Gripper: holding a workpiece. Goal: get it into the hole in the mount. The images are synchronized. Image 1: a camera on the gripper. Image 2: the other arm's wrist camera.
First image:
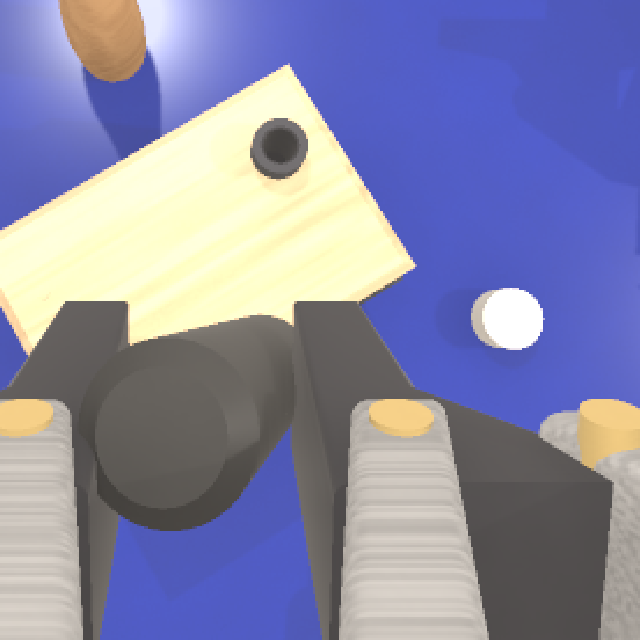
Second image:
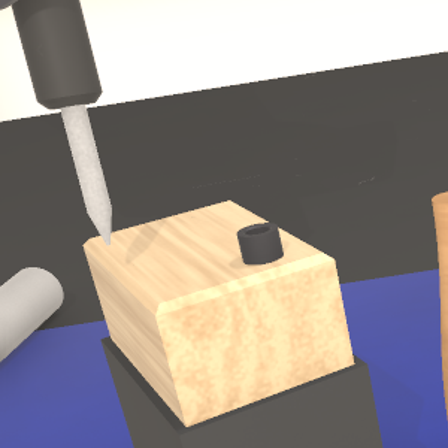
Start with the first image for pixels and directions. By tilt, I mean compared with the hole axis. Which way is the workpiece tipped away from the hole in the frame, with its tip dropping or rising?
rising
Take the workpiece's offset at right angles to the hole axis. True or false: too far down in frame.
True
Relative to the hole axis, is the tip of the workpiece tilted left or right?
right
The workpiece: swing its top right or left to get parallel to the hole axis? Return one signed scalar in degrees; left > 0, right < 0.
-11
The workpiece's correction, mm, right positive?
-0.8 mm
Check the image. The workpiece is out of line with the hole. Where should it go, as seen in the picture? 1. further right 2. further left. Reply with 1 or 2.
2
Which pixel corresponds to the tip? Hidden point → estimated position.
(289, 351)
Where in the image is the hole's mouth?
(280, 145)
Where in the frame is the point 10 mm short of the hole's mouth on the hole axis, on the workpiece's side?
(284, 133)
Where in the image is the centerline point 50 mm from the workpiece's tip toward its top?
(241, 383)
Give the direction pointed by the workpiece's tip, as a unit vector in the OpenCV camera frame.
[0.18, 0.16, 0.97]
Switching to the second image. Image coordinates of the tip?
(108, 245)
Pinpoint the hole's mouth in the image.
(257, 229)
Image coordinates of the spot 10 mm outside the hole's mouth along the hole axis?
(248, 188)
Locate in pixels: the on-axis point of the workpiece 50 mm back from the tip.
(50, 19)
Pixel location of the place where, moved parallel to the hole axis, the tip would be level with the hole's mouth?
(109, 249)
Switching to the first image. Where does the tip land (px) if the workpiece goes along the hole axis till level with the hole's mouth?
(288, 351)
